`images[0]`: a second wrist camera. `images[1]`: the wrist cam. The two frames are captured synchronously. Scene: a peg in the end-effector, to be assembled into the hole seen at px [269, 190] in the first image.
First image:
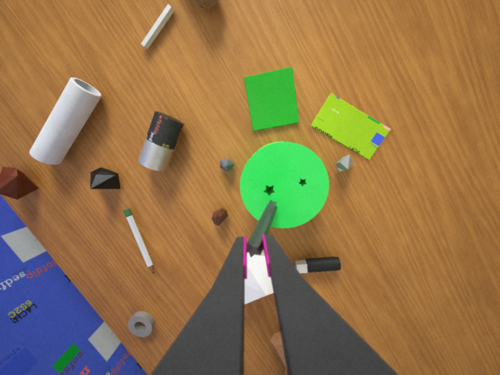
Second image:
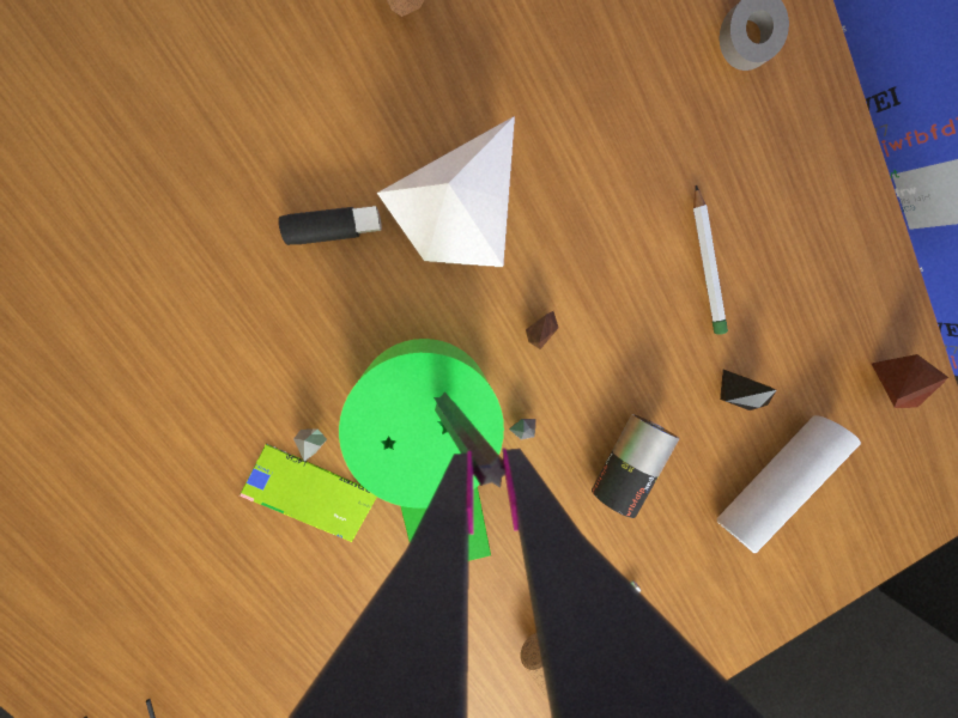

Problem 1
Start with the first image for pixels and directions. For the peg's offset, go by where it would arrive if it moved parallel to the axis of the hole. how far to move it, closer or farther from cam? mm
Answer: closer, 13.9 mm
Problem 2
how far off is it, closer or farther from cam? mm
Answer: farther, 13.9 mm
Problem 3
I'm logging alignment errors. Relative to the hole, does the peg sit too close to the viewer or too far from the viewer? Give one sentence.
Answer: It sits too far from the viewer.
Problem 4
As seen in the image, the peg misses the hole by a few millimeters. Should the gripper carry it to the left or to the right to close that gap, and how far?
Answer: To the left, 2.5 mm
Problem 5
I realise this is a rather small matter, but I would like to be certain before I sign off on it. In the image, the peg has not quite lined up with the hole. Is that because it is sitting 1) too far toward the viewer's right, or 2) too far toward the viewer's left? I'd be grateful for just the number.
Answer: 1
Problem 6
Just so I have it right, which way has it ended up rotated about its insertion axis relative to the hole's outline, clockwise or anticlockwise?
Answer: Clockwise
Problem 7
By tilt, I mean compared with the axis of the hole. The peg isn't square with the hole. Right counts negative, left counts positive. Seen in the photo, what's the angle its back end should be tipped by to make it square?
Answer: -9°
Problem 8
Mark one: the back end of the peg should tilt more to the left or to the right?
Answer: right
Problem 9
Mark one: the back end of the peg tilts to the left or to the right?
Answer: left
